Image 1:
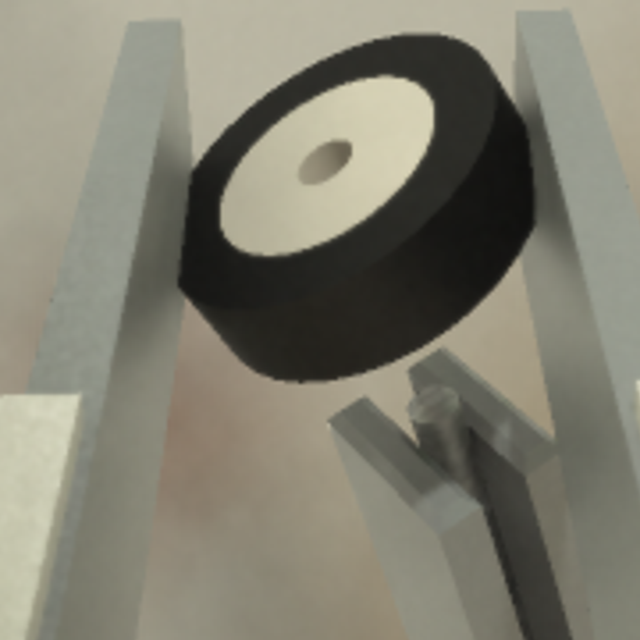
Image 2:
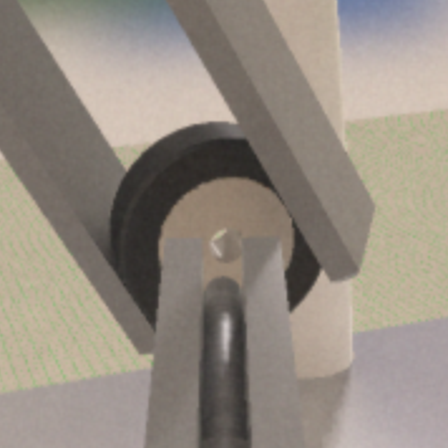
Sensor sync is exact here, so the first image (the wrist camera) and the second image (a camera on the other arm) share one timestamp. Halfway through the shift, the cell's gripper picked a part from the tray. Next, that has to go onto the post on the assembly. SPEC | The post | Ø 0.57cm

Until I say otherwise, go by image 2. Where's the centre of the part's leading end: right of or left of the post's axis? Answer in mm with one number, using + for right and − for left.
+0.9
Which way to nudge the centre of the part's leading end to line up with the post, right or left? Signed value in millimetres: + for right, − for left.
-0.9
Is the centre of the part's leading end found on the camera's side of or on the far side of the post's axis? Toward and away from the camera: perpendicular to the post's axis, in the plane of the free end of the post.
Far side
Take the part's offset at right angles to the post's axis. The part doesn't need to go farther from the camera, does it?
No, it doesn't.
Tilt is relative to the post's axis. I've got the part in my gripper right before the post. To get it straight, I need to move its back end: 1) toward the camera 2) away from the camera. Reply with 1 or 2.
1
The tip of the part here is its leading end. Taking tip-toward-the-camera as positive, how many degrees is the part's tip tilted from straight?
4.5 degrees
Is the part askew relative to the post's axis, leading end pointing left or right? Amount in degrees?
Right, 13.8°
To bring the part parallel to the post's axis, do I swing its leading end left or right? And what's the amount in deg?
Left, 13.8°
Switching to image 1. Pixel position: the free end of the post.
(430, 395)
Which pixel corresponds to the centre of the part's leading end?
(380, 240)
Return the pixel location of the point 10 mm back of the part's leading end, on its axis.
(332, 173)
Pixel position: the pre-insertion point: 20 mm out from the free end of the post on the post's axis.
(383, 251)
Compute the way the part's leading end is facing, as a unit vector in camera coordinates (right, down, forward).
[0.49, 0.71, 0.50]
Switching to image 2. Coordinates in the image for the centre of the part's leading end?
(227, 245)
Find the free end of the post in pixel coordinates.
(222, 289)
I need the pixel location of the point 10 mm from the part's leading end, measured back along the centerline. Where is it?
(213, 226)
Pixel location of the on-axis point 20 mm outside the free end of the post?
(222, 234)
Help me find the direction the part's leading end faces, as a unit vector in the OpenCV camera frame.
[0.23, 0.40, -0.89]
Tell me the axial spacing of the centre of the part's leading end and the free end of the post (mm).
19.8 mm
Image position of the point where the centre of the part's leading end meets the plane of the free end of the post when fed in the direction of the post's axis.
(228, 300)
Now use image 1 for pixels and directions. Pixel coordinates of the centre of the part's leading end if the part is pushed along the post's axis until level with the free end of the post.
(426, 382)
